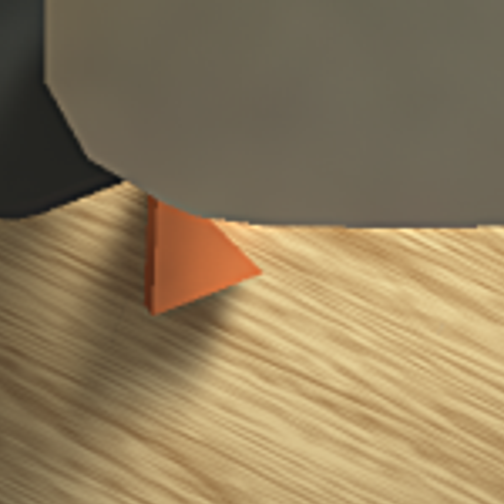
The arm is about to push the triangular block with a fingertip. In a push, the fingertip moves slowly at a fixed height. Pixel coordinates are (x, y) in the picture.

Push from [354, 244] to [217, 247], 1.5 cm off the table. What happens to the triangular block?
It slides, and turns clockwise by about 25° (seen from above).
